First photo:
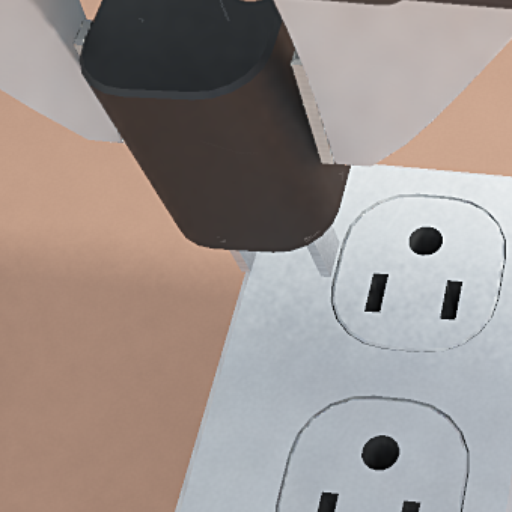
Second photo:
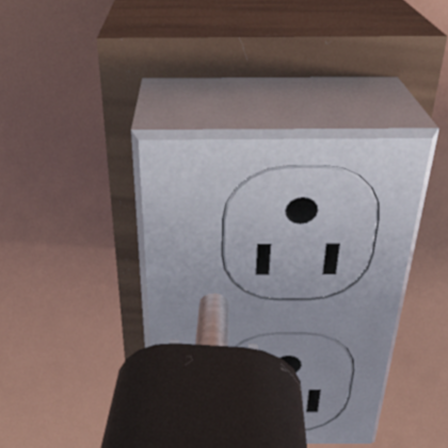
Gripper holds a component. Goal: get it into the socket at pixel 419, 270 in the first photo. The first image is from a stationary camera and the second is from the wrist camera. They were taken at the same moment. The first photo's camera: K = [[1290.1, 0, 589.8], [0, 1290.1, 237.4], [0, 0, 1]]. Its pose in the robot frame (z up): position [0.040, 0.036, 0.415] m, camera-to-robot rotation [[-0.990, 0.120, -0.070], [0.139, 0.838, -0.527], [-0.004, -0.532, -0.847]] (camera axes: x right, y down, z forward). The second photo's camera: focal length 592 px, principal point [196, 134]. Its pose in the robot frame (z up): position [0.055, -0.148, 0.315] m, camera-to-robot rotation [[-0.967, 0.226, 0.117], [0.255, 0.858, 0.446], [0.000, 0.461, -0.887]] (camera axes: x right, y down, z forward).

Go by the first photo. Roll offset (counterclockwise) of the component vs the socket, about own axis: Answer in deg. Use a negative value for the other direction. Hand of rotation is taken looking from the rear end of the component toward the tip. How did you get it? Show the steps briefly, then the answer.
Across its tip, its midline runs from [256, 227] to [343, 233]
Matched to the socket, that would run from [255, 228] to [343, 232]
So it's rolled about 0°
=> 0
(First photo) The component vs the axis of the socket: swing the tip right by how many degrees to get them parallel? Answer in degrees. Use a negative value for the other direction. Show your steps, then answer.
Tip at [299, 230]
50 mm back along its center line: [192, 9]
If it were straight, that would be at [220, 13]
The difference has a component of 26.7 px left
At about 8.29 px/mm, that's 26.7 / 8.29 = 3.2 mm
Its rear end leans asin(3.2 / 50) = 4° that way, so its tip points right
=> -4
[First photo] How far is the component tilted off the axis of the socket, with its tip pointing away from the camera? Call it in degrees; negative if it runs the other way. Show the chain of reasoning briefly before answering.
Tip at [299, 230]
50 mm back along its center line: [192, 9]
If it were straight, that would be at [220, 13]
The difference has a component of 11.3 px away from the camera
At about 5.92 px/mm, that's 11.3 / 5.92 = 1.9 mm
Its rear end leans asin(1.9 / 50) = 2° that way, so its tip points toward the camera
=> -2
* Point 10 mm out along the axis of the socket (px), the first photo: [412, 238]
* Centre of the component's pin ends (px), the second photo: [213, 330]
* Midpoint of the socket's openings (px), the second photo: [299, 237]
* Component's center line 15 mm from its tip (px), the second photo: [208, 411]
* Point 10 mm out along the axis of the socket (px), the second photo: [308, 273]
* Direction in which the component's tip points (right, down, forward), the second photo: [0.07, -0.45, 0.89]
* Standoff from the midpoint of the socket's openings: 17.7 mm
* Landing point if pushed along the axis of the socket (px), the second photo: [211, 259]
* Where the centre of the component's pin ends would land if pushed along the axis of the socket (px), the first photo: [319, 286]
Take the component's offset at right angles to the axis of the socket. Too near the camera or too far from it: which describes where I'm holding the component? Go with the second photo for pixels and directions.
Too far from it.
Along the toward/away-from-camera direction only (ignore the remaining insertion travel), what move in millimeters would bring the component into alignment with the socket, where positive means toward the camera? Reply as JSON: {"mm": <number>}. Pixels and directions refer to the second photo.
{"mm": 2.6}
